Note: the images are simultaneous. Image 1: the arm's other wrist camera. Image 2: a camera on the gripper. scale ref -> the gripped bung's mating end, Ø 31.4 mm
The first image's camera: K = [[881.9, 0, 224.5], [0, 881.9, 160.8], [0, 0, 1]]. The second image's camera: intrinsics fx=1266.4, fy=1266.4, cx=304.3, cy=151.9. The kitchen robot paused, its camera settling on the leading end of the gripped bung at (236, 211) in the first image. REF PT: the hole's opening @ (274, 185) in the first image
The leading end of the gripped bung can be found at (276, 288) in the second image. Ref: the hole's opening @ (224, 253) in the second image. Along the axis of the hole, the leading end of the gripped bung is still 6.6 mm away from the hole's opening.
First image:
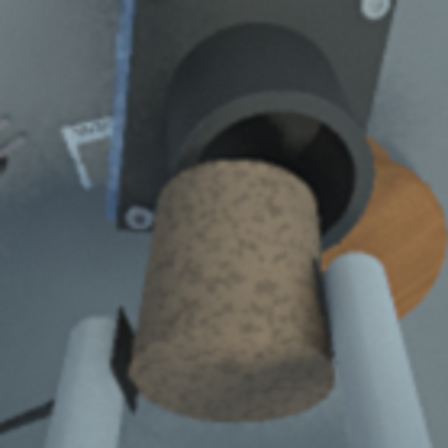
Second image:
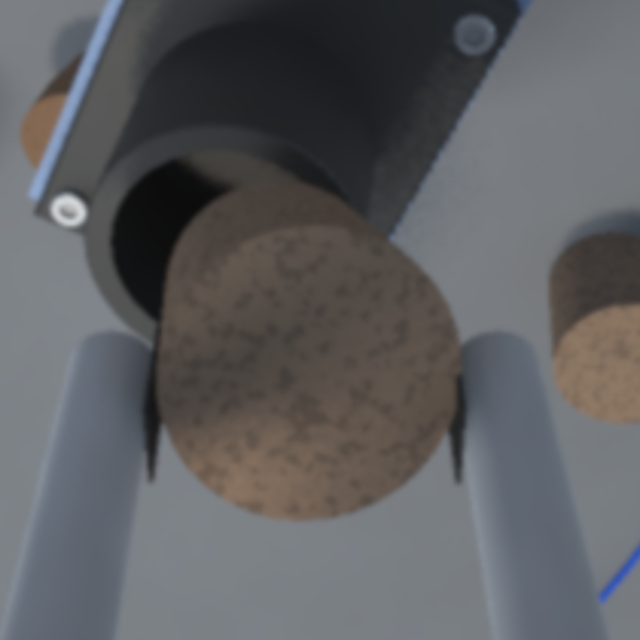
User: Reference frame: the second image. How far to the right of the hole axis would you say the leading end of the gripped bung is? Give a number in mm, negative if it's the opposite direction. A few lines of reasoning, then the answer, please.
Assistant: Leading end at (276, 288), hole at (224, 253)
Gap along the axis ≈ 6.6 mm
Pushed straight in, it lands at (281, 262)
Its miss has a component of 57.8 px to the right
Scale that way ≈ 7.21 px/mm
Offset = 57.8 / 7.21 = 8.0 mm
Final answer: +8.0
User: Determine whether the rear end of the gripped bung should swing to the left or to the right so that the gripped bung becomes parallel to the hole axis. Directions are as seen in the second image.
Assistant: Left
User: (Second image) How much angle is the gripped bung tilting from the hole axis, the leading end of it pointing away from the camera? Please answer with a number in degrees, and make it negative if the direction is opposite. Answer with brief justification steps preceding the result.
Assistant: Leading end at (276, 288)
30 mm back along its center line: (306, 363)
If it were straight, that would be at (250, 437)
The difference has a component of 71.5 px nearer to the camera
At about 7.05 px/mm, that's 71.5 / 7.05 = 10.1 mm
Its rear end leans asin(10.1 / 30) = 20° that way, so its leading end points further from the camera
Final answer: +20
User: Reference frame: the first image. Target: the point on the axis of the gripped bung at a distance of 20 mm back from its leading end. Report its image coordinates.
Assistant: (234, 304)
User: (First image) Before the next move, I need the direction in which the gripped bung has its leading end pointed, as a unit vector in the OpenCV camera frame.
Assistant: [0.03, -0.76, 0.65]
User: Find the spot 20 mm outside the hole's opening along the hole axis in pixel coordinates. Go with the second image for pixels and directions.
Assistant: (202, 339)
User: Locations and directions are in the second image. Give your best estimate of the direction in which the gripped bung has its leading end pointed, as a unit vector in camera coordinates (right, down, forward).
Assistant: [-0.13, -0.17, 0.98]
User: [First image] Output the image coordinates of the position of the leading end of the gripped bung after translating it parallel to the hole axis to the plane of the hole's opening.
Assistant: (233, 193)
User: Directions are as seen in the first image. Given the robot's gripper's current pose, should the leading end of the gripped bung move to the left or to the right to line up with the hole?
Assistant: Right
